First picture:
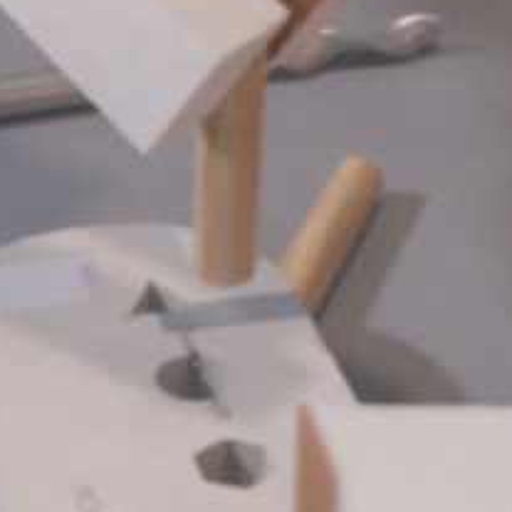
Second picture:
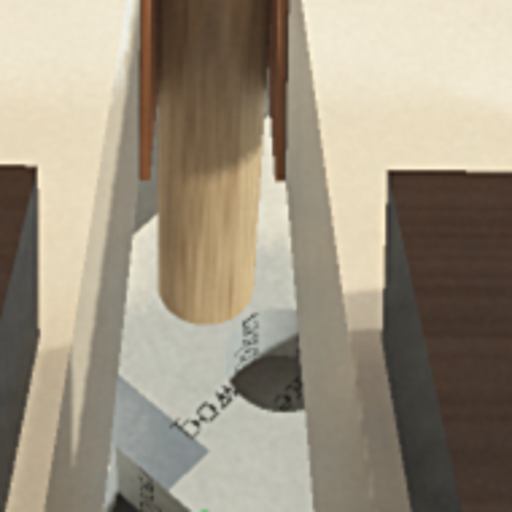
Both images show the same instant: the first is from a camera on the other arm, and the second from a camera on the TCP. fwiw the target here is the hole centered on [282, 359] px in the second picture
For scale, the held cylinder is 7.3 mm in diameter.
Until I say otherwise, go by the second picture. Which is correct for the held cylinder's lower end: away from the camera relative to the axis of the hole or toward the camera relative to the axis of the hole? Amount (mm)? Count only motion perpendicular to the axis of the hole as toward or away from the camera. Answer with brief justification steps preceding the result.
The second picture: leading end at (205, 283), hole at (282, 359)
The first picture: leading end at (223, 269), hole at (195, 377)
Let g be the gap along the axis, d the offset away from the second picture's camera, and s the offset to the right in the second picture
s ≈ -6.2 mm
In the second picture it looks 5.2 mm out along the axis: 0.52 g + 0.85 d + 0.03 s = 5.2
In the first picture it looks 12.7 mm out along the axis: 0.82 g - 0.31 d - 0.47 s = 12.7
Solving: g = 11.6 mm, d = -0.8 mm
Answer: Toward, 0.8 mm
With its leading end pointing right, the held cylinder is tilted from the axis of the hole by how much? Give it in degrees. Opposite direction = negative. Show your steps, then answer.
Leading end at (205, 283)
30 mm back along its center line: (213, 24)
If it were straight, that would be at (207, 24)
The difference has a component of 5.9 px right
At about 15.42 px/mm, that's 5.9 / 15.42 = 0.4 mm
Its top leans asin(0.4 / 30) = 1° that way, so its leading end points left
Answer: -1
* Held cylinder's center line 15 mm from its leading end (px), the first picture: (228, 156)
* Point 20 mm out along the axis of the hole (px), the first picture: (201, 230)
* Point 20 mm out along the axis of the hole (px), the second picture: (291, 212)
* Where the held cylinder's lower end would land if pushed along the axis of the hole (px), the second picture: (204, 364)
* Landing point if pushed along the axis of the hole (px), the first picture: (219, 352)
